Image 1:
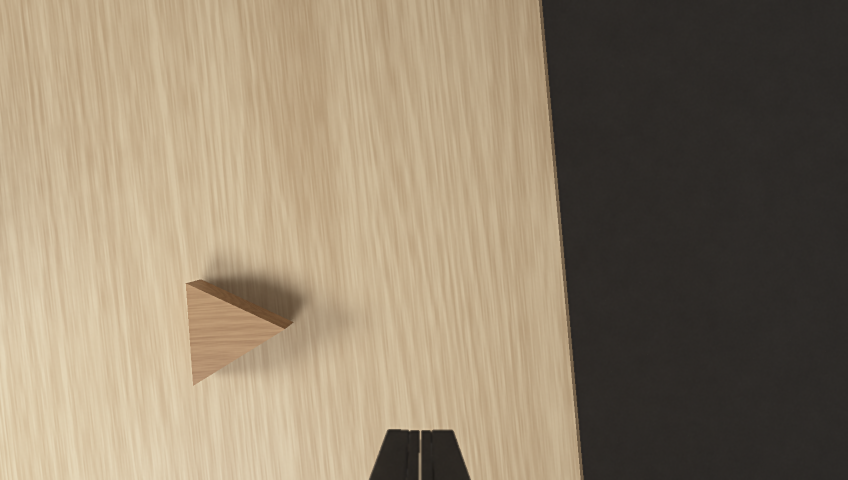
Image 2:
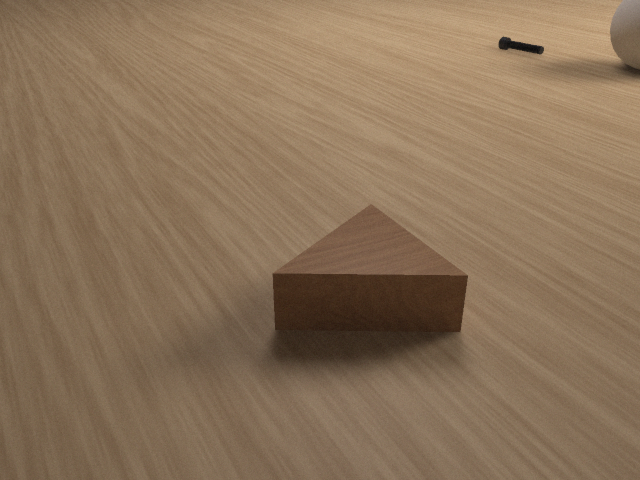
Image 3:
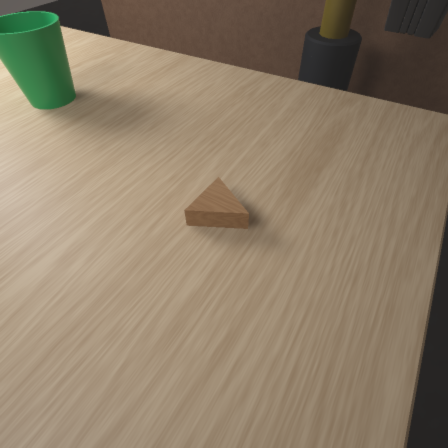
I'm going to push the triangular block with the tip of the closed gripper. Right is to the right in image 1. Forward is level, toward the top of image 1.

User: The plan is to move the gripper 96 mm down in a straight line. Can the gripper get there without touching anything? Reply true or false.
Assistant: true
